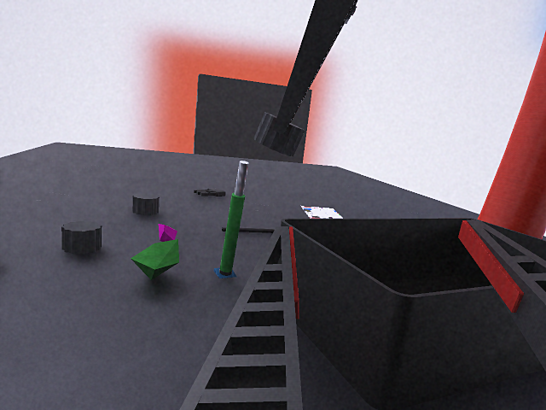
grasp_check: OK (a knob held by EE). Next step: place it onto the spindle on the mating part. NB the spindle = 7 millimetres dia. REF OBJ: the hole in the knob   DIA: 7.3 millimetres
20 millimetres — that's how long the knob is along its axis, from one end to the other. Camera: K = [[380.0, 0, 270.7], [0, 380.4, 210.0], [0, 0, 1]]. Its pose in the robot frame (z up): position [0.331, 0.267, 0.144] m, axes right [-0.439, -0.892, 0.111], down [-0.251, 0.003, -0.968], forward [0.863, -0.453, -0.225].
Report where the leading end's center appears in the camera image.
[273, 147]
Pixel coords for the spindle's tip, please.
[244, 162]
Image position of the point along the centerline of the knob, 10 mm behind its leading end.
[279, 134]
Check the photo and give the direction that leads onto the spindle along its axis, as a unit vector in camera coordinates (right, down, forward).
[-0.19, 0.91, 0.38]
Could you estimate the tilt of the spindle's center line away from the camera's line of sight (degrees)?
74 degrees
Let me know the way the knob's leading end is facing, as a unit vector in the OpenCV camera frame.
[-0.40, 0.88, 0.26]
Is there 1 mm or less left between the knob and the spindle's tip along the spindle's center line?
no
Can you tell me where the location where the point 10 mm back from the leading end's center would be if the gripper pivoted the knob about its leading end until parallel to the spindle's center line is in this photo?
[276, 134]
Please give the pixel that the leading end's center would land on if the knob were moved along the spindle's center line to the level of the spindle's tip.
[269, 167]
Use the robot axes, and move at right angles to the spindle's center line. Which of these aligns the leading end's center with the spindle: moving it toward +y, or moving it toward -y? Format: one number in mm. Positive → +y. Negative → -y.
17
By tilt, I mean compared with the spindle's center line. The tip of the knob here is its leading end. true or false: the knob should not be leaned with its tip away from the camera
false
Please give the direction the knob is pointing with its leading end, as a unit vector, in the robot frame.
[0.18, 0.25, -0.95]
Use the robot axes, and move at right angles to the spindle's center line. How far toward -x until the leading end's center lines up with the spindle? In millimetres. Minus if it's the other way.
-8
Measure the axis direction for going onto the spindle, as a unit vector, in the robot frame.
[0.18, 0.00, -0.98]
